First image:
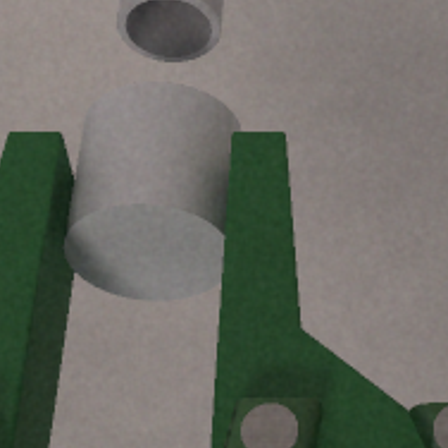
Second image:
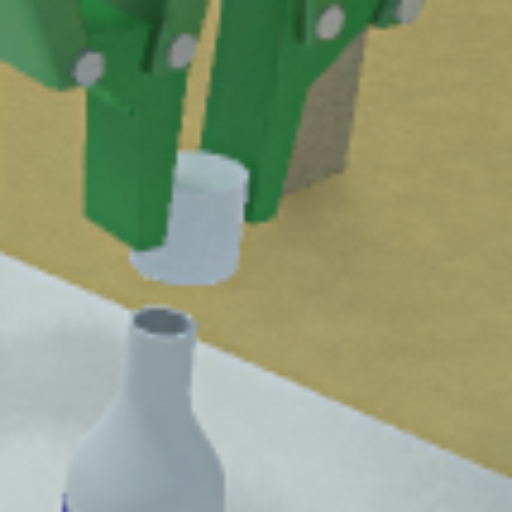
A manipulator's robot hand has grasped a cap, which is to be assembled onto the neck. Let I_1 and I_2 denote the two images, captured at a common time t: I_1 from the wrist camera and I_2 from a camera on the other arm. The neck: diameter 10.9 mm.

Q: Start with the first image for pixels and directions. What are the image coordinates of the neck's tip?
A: (168, 28)
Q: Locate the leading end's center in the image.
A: (163, 131)
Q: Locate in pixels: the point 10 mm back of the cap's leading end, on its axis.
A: (153, 212)
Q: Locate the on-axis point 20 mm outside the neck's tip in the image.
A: (149, 182)
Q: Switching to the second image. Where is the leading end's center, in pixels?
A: (182, 263)
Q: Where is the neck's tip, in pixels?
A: (162, 321)
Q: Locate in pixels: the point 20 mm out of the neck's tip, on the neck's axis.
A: (174, 202)
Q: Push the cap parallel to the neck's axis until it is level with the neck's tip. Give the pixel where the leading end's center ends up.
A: (175, 329)
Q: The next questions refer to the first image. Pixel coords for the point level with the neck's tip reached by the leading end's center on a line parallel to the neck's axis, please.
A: (173, 48)
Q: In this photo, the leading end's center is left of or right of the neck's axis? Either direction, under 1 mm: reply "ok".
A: ok
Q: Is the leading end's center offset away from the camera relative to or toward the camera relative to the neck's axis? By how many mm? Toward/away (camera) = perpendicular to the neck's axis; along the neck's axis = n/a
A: Away, 3.0 mm
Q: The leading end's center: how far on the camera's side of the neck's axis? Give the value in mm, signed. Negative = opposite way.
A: -3.0
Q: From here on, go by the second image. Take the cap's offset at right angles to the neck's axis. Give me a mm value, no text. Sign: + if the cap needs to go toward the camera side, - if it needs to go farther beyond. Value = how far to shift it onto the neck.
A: -2.2
